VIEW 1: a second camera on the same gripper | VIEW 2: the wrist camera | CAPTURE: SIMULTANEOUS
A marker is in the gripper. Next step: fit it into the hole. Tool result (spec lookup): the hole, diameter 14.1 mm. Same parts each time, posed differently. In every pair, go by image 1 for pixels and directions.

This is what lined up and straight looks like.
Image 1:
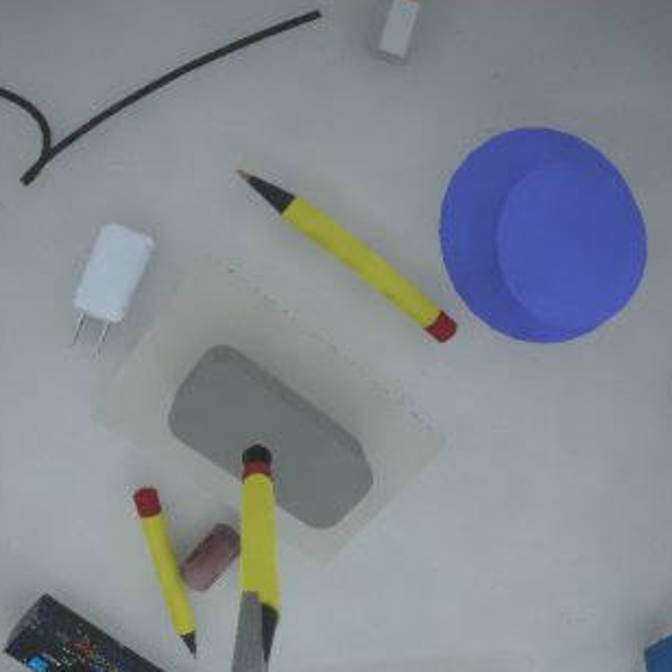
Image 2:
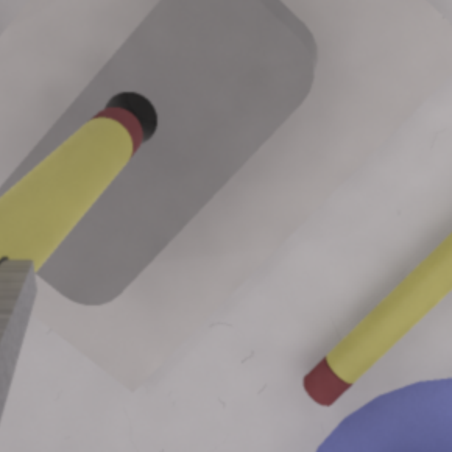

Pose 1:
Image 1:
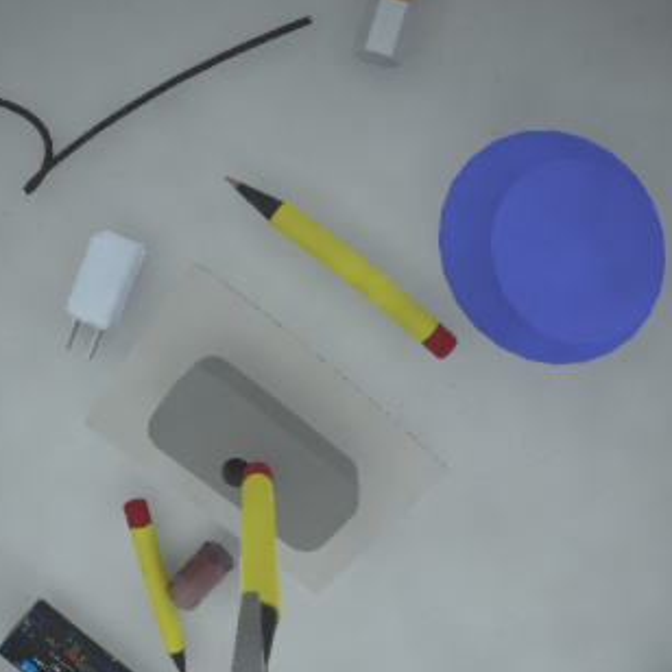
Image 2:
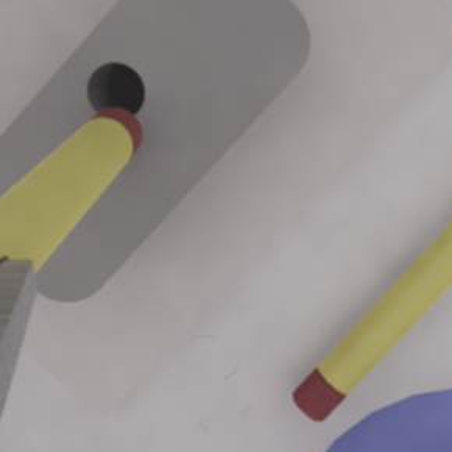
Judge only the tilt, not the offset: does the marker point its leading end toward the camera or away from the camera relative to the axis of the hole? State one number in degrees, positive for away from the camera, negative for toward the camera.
-1
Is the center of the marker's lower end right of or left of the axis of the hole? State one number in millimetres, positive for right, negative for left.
8.7
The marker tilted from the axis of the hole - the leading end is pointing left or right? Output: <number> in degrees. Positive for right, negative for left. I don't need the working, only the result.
-9

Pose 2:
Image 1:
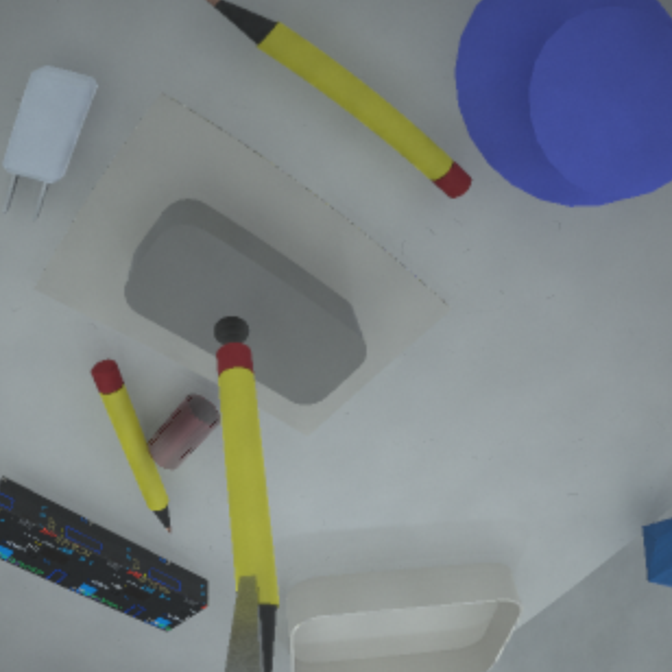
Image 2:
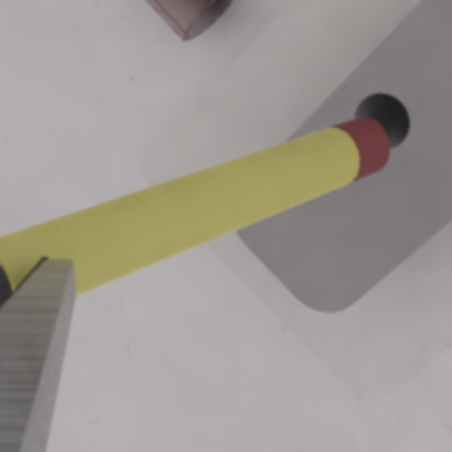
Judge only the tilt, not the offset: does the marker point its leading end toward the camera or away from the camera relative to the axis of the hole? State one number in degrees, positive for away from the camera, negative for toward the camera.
-19
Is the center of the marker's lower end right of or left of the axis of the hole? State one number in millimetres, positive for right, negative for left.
0.5
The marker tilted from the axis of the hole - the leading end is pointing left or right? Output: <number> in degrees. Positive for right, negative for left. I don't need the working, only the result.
-2
